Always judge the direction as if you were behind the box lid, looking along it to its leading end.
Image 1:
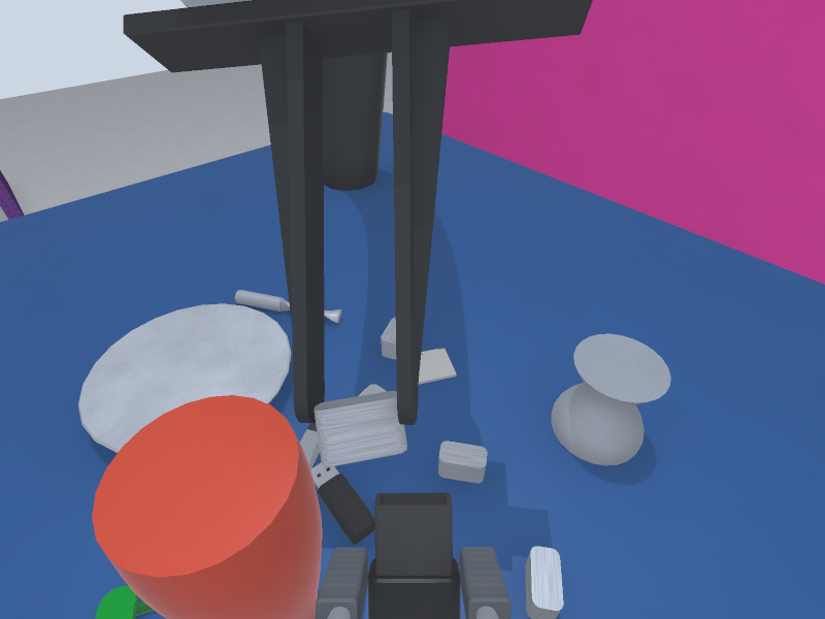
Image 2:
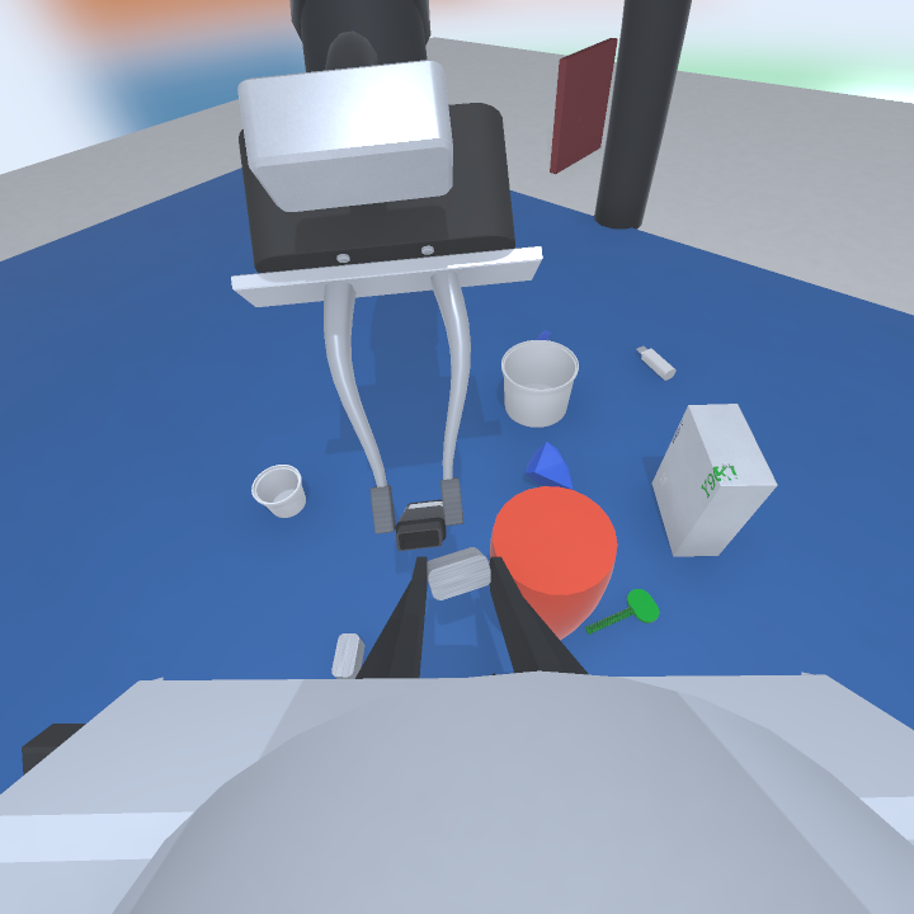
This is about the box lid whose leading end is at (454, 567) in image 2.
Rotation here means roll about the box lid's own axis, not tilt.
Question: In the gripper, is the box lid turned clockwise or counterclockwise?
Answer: counterclockwise

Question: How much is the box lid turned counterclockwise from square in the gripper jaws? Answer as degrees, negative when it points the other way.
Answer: 16.3
